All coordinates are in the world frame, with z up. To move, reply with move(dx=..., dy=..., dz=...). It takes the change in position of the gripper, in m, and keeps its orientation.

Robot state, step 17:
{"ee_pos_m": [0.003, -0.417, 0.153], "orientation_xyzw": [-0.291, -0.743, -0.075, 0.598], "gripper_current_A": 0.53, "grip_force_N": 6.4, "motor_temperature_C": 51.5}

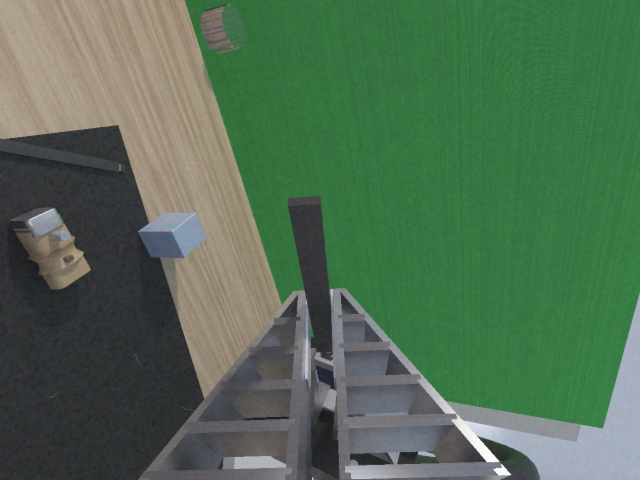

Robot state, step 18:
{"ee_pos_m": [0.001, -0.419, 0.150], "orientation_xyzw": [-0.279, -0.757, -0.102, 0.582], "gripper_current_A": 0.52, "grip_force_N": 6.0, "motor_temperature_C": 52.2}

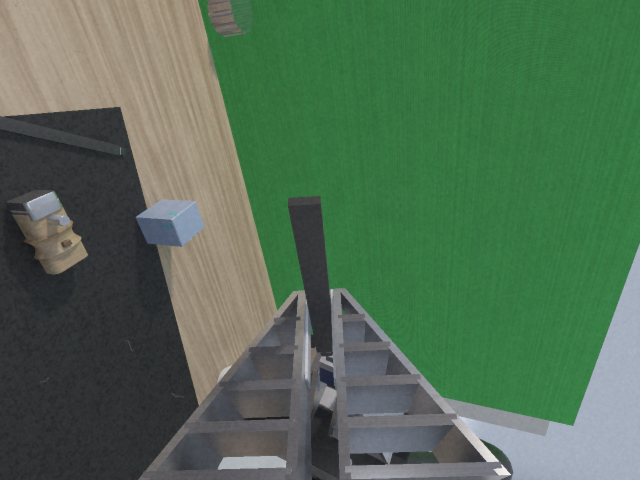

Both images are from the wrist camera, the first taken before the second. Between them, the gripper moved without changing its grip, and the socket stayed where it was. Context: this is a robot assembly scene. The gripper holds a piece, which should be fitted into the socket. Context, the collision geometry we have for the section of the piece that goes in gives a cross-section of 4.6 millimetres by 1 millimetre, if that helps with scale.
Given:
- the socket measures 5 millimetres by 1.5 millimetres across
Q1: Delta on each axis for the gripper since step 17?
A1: [-0.002, -0.002, -0.003]

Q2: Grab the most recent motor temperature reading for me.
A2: 52.2 C
